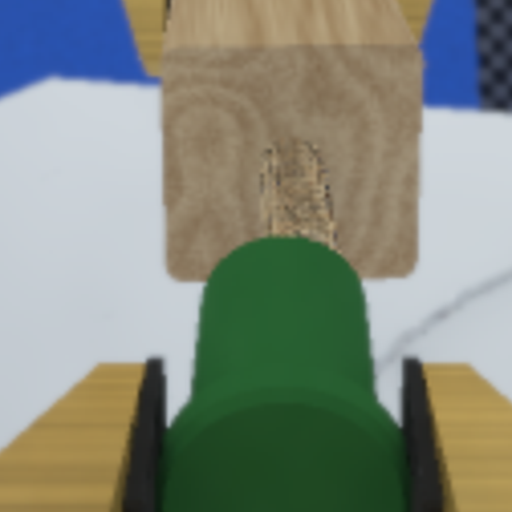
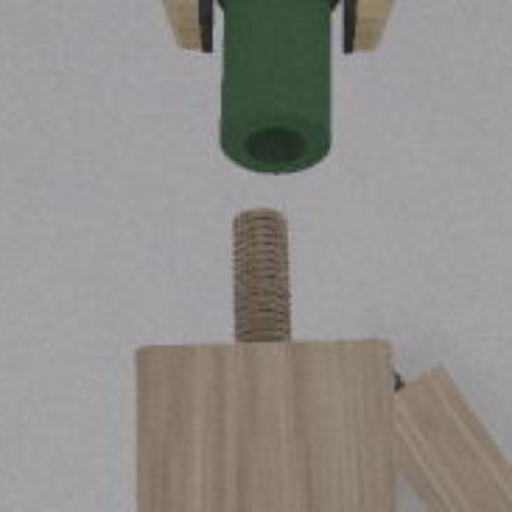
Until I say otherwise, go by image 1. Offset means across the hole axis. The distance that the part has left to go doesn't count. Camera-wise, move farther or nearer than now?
Nearer

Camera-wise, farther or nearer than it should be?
Farther

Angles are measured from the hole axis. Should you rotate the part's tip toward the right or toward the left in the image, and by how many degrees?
Toward the left, 2°

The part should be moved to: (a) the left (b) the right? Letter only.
a

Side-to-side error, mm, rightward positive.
2 mm

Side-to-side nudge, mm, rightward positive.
-2 mm
